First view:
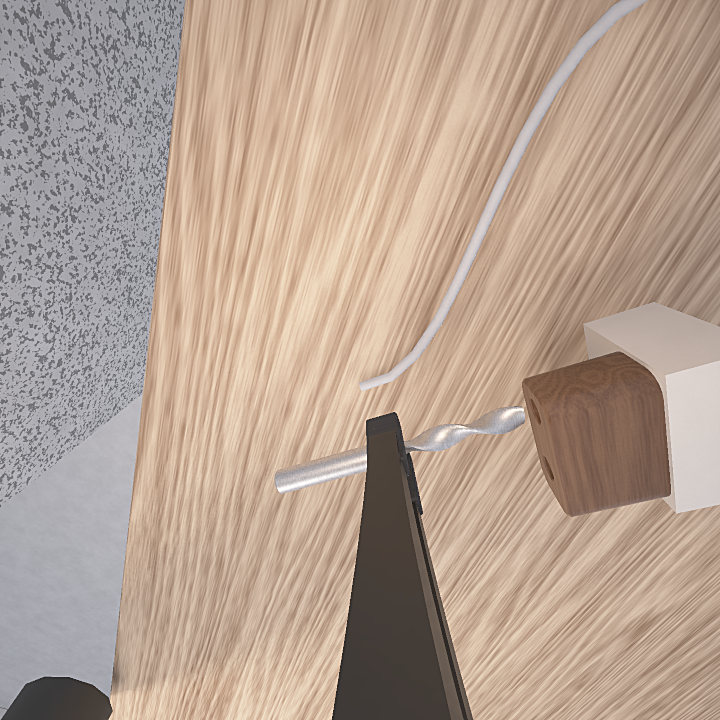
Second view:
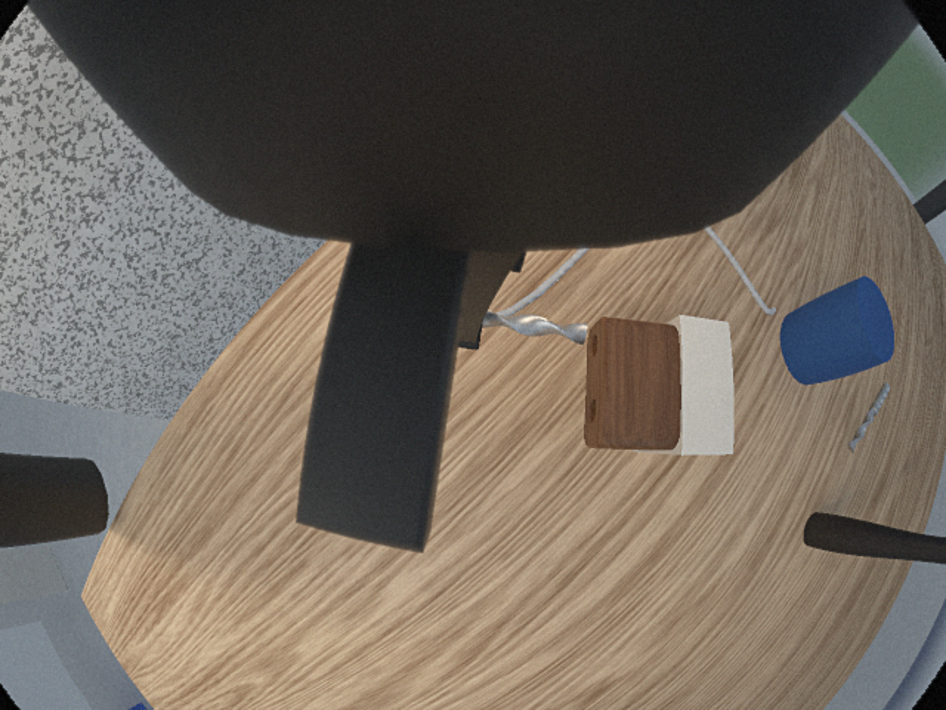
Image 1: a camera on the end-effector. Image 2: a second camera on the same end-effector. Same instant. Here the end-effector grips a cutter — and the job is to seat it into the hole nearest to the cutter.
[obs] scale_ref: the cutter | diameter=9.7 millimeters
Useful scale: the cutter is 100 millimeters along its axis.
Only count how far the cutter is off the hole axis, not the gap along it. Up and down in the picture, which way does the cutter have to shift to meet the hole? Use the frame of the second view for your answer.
Down
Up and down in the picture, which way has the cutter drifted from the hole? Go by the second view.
Up
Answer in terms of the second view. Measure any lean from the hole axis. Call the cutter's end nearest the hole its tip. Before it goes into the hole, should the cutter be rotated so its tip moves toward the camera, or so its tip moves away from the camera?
It should be rotated so its tip moves toward the camera.
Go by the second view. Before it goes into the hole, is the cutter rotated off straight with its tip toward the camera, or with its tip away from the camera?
It's rotated with its tip away from the camera.
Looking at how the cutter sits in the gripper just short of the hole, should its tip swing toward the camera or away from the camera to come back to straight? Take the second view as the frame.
Its tip should swing 3° toward the camera.
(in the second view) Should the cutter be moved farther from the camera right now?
Yes
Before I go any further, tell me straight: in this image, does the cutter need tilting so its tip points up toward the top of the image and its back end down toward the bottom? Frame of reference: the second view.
Yes
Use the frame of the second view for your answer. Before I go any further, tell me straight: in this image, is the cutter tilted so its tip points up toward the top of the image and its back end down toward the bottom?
No
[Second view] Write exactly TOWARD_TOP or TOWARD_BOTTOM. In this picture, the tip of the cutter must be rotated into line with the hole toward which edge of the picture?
TOWARD_TOP
